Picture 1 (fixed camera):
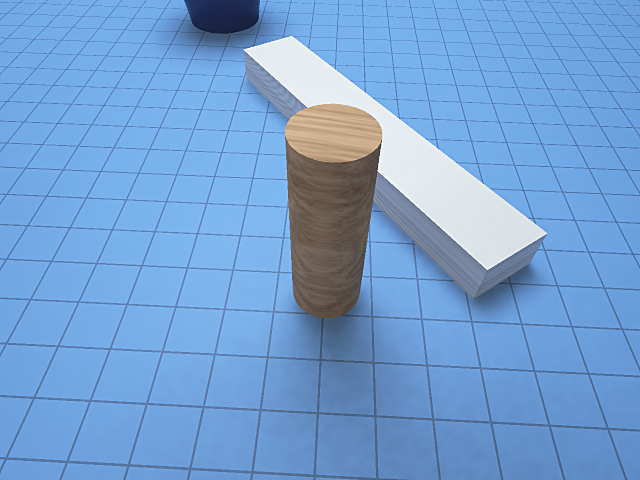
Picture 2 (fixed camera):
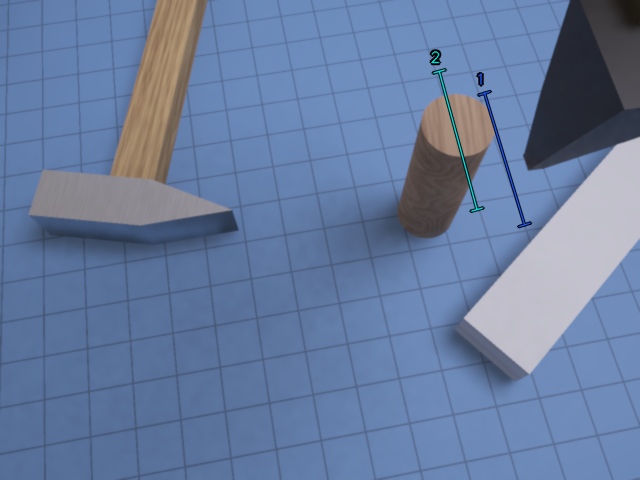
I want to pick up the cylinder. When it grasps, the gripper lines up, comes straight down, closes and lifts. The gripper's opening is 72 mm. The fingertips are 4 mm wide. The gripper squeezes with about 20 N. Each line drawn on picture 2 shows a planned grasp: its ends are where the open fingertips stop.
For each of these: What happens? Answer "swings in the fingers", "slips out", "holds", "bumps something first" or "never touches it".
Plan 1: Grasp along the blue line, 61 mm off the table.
never touches it
